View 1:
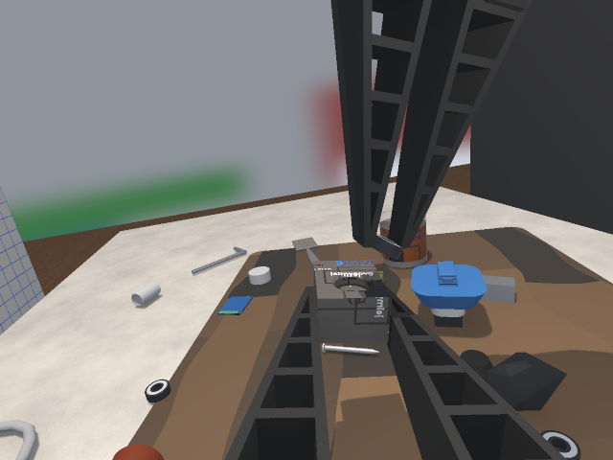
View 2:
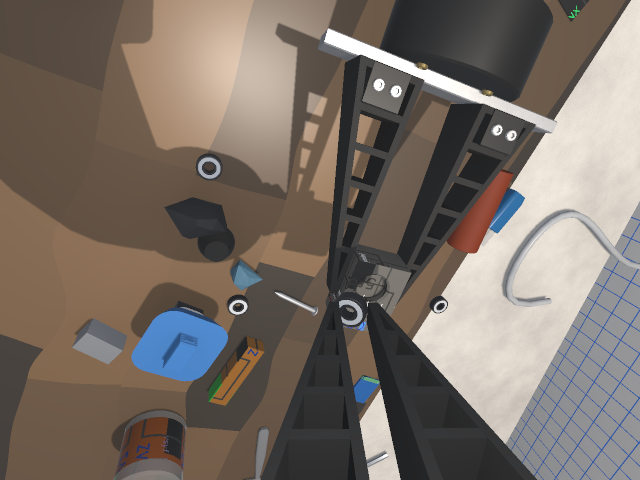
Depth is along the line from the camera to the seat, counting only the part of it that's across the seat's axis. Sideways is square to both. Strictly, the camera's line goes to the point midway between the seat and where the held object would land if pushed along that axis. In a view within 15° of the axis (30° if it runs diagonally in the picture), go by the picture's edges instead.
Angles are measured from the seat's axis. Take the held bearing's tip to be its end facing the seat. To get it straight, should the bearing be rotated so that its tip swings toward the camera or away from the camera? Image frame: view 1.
Away from the camera
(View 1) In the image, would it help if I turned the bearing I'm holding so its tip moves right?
Yes
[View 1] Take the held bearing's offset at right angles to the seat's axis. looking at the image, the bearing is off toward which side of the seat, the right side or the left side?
the right side
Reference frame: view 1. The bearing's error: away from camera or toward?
Away from the camera.
